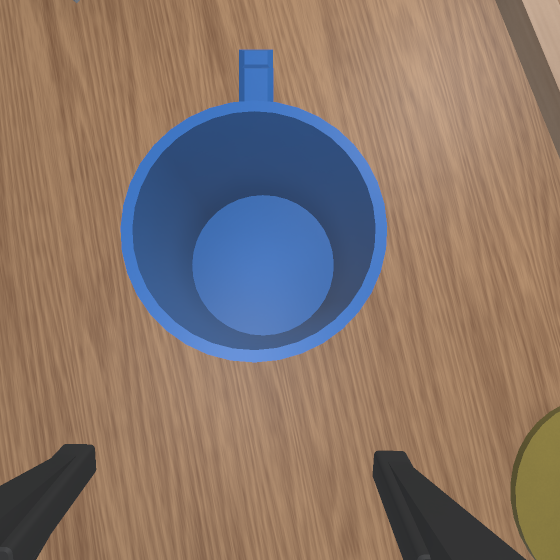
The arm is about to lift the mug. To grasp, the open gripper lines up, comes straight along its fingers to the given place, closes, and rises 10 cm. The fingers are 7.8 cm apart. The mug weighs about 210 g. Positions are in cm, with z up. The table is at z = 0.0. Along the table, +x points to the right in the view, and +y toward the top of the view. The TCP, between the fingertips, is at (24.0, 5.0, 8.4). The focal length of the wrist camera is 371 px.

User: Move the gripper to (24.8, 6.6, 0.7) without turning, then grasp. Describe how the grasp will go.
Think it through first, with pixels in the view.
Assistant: Open fingertips: (189, 365) and (347, 368)
Their height above the table: 0.7 cm
Way in: clear.
Between the pads: nothing. They close 0.9 cm to the side of it.
Answer: The fingers miss it, and close on air.
